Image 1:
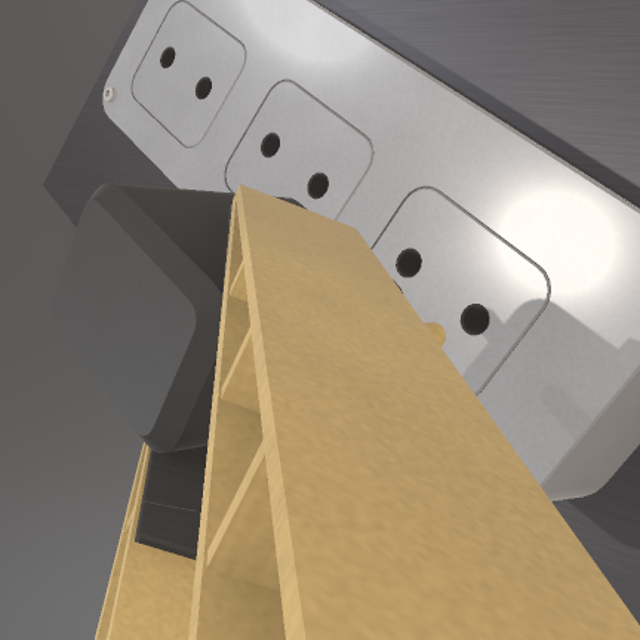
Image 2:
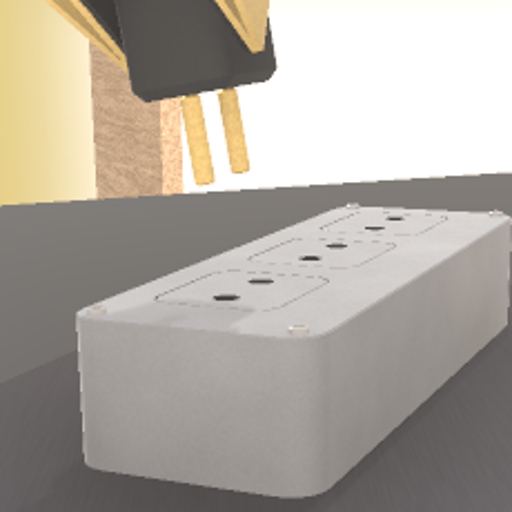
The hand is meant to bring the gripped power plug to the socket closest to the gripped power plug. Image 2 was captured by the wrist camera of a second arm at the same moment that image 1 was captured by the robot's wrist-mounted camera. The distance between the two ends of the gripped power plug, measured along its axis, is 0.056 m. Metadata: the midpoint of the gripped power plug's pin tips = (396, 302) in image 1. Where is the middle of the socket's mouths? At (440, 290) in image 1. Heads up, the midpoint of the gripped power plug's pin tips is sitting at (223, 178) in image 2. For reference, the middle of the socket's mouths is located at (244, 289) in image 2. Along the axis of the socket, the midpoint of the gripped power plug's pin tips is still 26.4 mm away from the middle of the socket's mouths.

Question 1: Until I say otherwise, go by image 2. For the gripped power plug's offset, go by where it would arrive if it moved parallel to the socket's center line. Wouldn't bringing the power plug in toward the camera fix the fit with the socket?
No
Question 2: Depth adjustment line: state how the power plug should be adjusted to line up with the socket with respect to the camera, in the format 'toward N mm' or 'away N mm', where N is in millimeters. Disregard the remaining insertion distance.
away 7.7 mm
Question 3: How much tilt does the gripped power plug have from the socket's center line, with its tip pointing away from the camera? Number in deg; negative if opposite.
-3
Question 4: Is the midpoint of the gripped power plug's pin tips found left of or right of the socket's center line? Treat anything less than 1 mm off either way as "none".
left
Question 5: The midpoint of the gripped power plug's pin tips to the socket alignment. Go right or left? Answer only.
right
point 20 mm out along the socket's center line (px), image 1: (384, 276)
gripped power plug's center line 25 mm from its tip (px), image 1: (292, 306)
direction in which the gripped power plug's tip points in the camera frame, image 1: [0.73, -0.01, 0.69]
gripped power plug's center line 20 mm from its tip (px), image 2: (207, 85)
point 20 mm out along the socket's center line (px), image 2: (242, 202)
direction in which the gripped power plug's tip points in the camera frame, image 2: [0.17, 0.96, 0.22]
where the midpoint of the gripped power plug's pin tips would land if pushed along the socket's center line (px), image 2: (226, 296)
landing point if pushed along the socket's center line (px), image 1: (470, 318)
